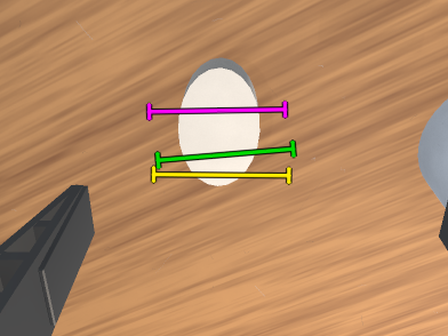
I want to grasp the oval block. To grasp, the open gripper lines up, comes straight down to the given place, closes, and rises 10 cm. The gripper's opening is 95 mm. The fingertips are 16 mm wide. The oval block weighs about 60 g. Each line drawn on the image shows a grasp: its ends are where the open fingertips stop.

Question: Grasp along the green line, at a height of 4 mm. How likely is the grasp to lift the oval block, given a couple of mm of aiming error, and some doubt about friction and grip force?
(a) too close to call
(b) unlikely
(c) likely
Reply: c
